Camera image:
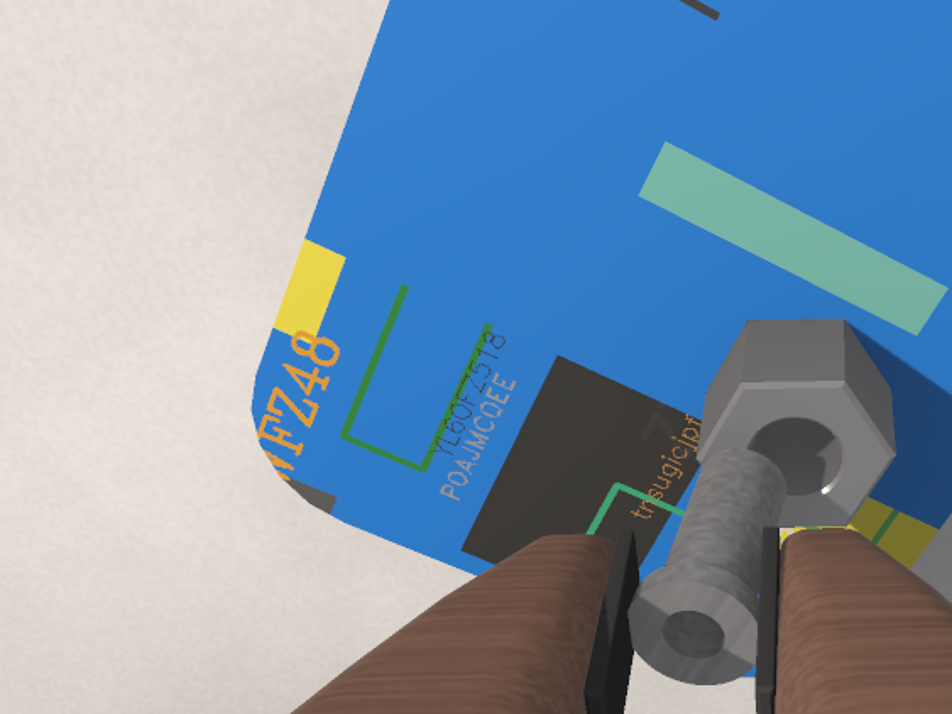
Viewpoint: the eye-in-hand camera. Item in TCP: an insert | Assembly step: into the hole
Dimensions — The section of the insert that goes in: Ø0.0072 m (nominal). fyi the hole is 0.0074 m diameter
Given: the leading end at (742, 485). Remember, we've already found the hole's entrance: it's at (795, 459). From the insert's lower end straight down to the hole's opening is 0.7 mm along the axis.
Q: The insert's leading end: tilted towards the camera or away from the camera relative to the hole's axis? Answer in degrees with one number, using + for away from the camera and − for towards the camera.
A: -2
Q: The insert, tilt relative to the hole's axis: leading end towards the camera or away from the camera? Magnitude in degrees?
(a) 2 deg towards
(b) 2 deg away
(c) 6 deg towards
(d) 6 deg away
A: a
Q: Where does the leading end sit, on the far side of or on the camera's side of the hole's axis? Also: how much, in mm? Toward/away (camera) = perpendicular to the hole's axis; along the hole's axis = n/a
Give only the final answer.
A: far side, 2.4 mm
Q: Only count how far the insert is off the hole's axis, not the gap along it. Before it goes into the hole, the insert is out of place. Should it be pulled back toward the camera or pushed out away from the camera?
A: Pulled back
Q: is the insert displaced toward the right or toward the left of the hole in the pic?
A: toward the left
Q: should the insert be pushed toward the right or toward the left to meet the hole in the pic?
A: toward the right
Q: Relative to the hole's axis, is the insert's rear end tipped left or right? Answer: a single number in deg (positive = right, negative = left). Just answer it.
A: -8
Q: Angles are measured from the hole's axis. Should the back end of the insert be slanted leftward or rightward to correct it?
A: It should be slanted rightward.
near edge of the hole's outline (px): (799, 420)
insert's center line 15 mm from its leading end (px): (702, 606)
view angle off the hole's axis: 33 deg
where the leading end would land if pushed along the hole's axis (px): (743, 481)
